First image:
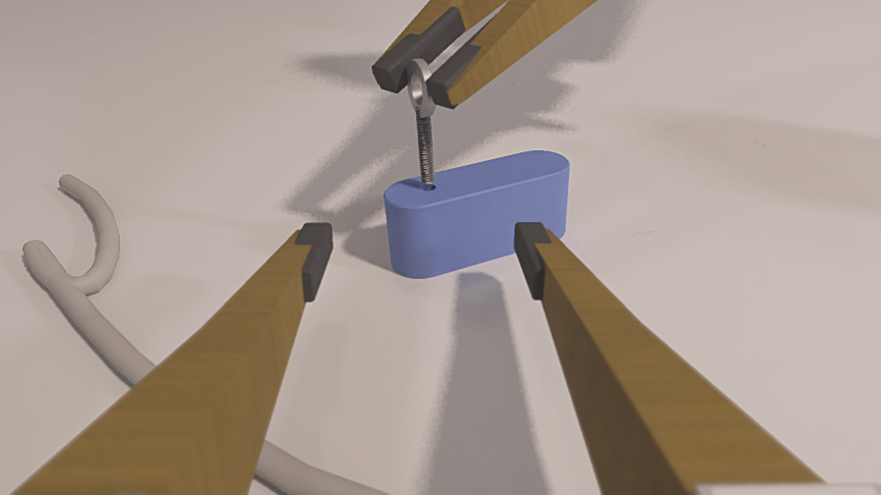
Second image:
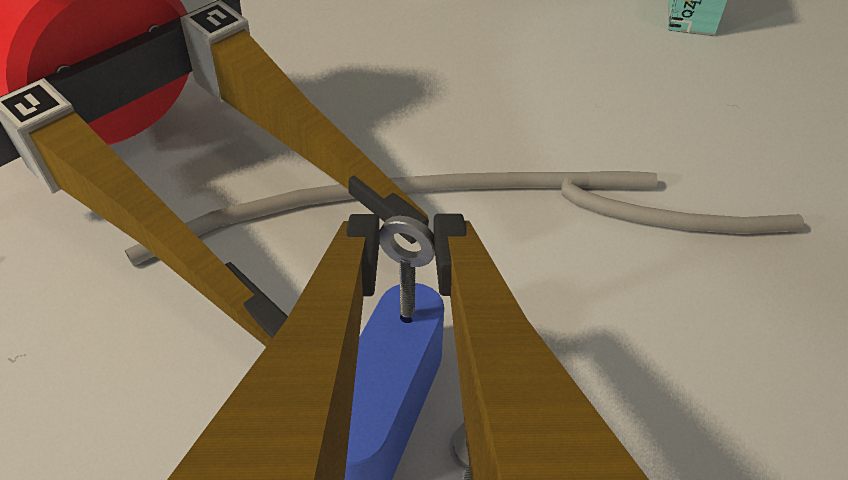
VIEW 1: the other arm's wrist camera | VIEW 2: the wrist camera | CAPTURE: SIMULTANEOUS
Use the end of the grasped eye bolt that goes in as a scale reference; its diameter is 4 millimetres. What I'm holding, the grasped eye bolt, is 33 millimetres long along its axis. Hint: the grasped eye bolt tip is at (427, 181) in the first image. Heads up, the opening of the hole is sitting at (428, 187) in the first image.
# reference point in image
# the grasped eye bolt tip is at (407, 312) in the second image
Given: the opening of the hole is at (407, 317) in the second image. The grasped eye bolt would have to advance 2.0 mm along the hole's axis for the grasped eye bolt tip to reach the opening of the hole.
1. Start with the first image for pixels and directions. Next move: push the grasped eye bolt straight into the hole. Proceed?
Yes. It's lined up and straight, so slide it straight in.
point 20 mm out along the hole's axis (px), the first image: (423, 118)
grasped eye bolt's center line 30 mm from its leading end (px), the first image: (420, 72)
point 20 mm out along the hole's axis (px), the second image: (407, 265)
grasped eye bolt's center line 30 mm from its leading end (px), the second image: (407, 230)
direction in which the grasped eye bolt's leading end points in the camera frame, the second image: [-0.02, 0.72, 0.70]
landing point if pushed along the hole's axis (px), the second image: (407, 316)
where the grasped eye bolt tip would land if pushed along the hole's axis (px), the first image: (428, 187)
